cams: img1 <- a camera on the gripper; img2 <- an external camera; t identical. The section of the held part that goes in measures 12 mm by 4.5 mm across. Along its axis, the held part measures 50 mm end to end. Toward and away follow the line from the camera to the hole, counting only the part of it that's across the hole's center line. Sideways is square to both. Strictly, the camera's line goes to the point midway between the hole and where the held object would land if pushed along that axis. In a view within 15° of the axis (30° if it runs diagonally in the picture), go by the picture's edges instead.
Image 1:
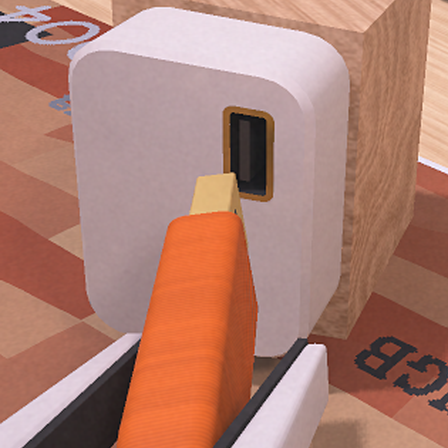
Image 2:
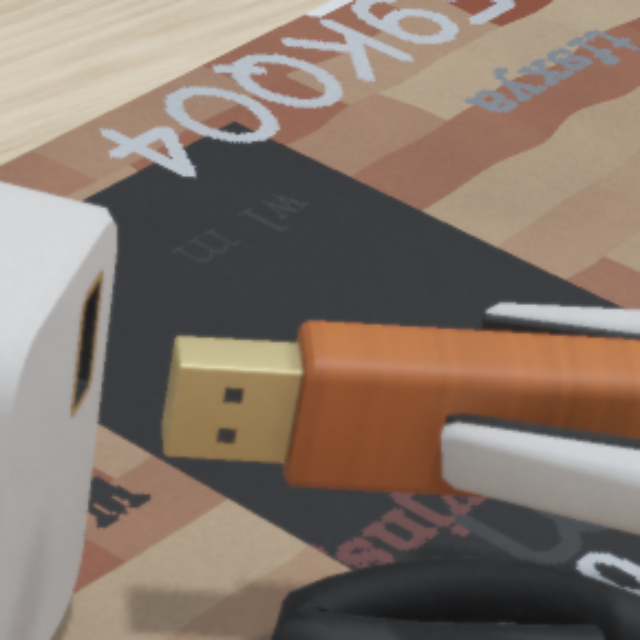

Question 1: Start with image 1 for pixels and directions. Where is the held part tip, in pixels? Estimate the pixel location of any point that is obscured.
(223, 212)

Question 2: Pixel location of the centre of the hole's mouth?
(248, 154)

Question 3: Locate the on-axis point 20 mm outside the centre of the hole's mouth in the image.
(172, 234)

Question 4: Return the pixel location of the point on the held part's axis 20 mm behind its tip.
(208, 311)

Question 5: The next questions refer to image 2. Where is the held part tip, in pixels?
(169, 396)

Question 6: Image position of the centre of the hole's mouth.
(86, 343)

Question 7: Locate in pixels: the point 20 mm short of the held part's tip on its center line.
(375, 408)

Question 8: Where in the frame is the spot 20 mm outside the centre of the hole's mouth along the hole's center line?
(287, 396)

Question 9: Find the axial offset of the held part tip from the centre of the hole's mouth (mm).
8.6

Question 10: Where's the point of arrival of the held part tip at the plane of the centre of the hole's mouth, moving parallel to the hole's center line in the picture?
(85, 373)

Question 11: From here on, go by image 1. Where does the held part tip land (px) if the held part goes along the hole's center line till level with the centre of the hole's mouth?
(252, 179)

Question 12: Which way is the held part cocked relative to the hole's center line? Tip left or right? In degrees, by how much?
17 degrees left

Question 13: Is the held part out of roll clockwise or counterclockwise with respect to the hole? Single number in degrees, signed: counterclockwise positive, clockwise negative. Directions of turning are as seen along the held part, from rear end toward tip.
8

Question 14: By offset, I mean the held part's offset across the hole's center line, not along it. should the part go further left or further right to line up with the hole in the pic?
further left

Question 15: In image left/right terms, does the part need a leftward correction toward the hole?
Yes

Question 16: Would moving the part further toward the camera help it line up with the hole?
Yes

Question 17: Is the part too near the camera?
No

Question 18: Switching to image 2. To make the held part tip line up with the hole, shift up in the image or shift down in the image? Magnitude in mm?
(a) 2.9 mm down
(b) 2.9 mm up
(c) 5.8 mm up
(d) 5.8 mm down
b
